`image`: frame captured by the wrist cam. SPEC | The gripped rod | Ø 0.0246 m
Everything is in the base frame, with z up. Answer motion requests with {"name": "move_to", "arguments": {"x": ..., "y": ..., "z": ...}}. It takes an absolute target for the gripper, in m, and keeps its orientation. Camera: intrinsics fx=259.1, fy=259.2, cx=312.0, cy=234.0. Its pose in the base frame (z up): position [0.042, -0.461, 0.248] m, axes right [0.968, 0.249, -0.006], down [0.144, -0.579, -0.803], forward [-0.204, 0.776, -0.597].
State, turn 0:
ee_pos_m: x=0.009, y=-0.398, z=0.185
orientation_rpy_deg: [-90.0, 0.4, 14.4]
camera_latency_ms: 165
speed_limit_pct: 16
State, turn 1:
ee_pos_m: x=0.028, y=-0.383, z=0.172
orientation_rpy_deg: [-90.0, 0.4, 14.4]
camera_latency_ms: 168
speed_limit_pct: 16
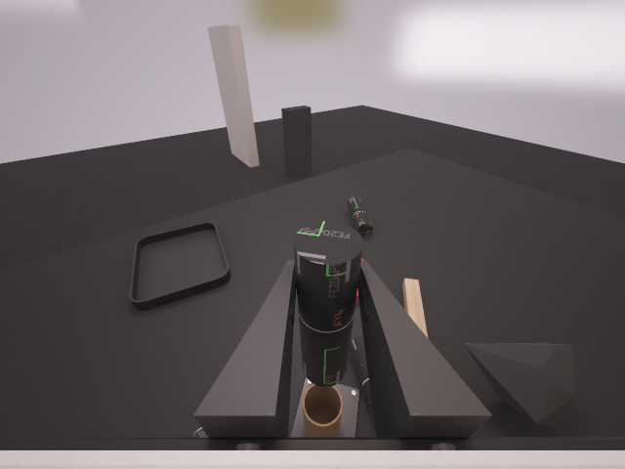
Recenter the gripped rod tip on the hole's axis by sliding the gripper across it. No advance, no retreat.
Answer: {"name": "move_to", "arguments": {"x": 0.027, "y": -0.379, "z": 0.172}}
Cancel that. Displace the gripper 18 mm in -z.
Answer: {"name": "move_to", "arguments": {"x": 0.028, "y": -0.383, "z": 0.154}}
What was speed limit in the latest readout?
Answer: 16%
